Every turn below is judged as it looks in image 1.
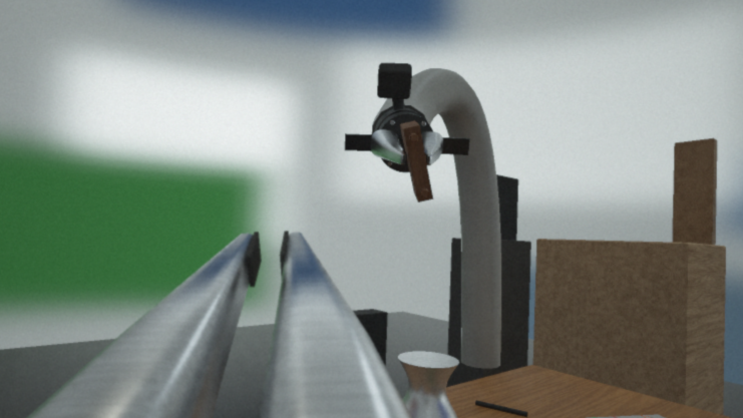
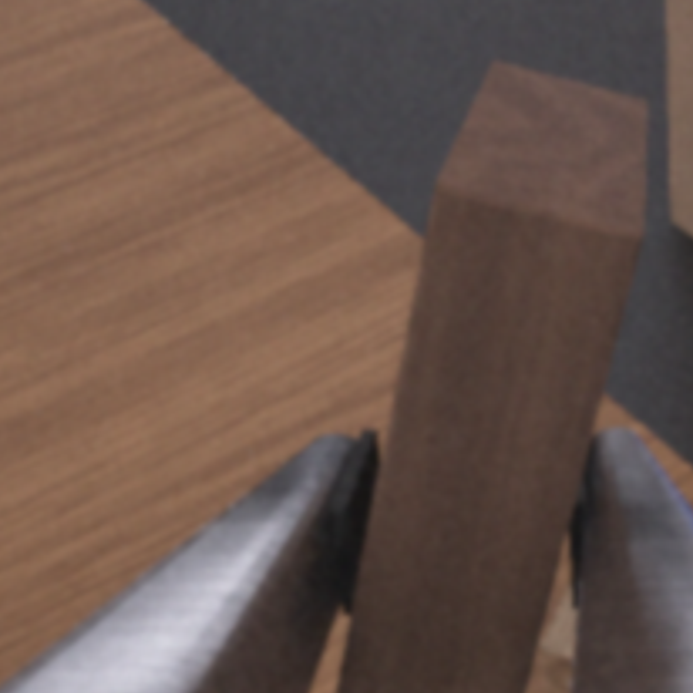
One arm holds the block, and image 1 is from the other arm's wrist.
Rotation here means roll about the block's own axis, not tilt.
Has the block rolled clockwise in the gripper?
no

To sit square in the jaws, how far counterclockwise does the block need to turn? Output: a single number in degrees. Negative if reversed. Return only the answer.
-15

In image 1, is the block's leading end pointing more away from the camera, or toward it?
toward
